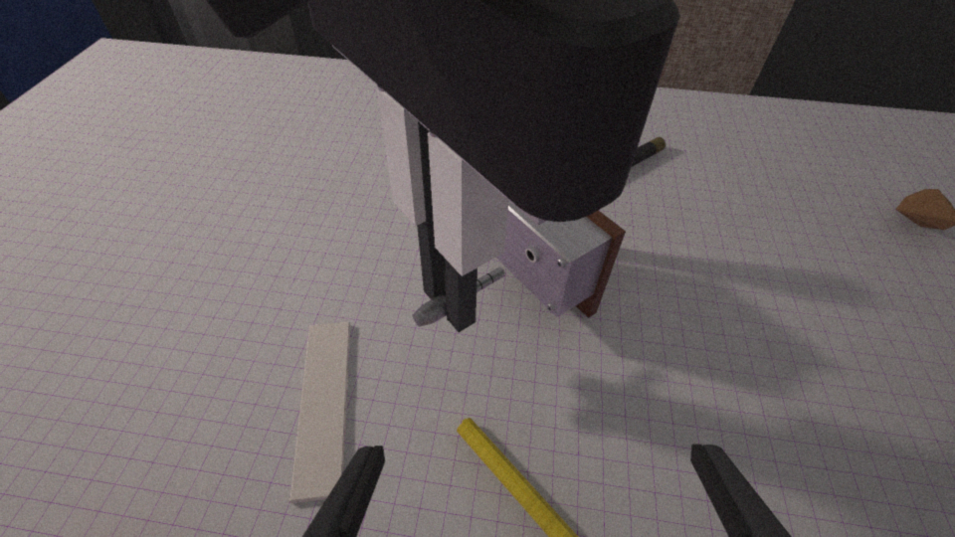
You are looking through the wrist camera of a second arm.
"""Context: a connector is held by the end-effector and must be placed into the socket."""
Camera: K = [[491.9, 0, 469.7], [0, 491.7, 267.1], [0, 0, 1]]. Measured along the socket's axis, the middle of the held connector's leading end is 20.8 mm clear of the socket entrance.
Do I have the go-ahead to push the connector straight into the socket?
Yes. It's lined up and straight, so slide it straight in.
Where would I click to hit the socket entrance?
(530, 255)
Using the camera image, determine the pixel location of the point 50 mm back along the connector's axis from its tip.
(429, 313)
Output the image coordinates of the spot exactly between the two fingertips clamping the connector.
(449, 307)
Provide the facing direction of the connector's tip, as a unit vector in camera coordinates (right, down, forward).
[0.81, -0.44, 0.39]
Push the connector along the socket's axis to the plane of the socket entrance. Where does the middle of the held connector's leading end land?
(530, 255)
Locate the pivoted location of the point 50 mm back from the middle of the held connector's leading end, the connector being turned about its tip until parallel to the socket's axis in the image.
(429, 313)
